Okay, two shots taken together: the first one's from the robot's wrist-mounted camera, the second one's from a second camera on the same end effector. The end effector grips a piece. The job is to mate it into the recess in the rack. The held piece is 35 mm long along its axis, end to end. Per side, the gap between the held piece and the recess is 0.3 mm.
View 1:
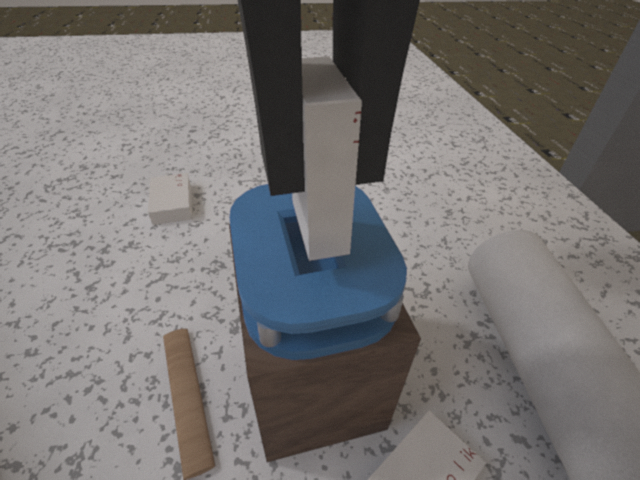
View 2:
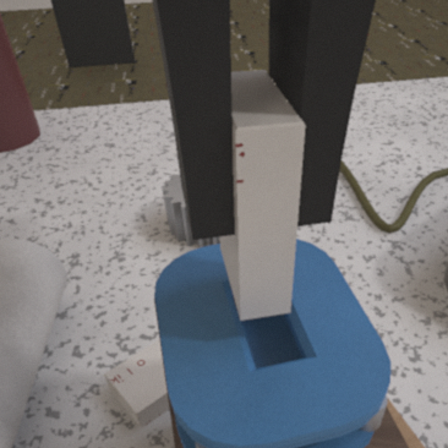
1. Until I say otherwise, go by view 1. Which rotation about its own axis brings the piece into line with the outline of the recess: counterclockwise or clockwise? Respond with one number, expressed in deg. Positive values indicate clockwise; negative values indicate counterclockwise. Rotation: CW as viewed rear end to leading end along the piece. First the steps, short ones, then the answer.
Across its leading end, its midline runs from (300, 229) to (337, 224)
Matched to the recess, that would run from (300, 230) to (337, 223)
So it's rolled about 2° clockwise
=> -2

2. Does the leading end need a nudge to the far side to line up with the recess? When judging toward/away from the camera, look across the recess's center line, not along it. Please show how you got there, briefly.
View 1: leading end at (319, 226), recess at (309, 237)
View 2: leading end at (252, 279), recess at (265, 316)
Let g be the gap along the axis, d the offset away from view 1's camera, and s the offset to the right in view 1
s ≈ 2.4 mm
In view 1 it looks 2.4 mm out along the axis: 0.74 g + 0.67 d - 0.01 s = 2.4
In view 2 it looks 7.3 mm out along the axis: 0.69 g - 0.72 d - 0.01 s = 7.3
Solving: g = 6.7 mm, d = -3.8 mm
=> Yes

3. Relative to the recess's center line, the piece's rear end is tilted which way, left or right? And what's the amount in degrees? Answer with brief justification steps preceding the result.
Leading end at (319, 226)
30 mm back along its center line: (318, 106)
If it were straight, that would be at (322, 105)
The difference has a component of 3.2 px left
At about 5.34 px/mm, that's 3.2 / 5.34 = 0.6 mm
Its rear end leans asin(0.6 / 30) = 1° that way, so its leading end points right
=> Left, 1 degree

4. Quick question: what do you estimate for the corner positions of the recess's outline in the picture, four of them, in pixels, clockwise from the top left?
(283, 213), (317, 208), (339, 264), (299, 270)

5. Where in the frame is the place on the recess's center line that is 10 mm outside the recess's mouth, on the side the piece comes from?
(309, 206)

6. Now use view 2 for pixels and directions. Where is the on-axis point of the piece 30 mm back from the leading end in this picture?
(252, 131)

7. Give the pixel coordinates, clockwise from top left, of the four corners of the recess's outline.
(229, 284), (273, 276), (307, 352), (255, 364)

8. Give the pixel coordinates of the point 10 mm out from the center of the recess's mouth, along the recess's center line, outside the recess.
(265, 279)

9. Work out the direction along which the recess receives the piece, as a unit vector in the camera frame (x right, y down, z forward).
[0.02, 0.72, 0.69]

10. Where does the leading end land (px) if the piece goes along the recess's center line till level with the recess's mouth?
(253, 303)

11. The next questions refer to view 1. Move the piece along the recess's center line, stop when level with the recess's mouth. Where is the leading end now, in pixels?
(318, 247)
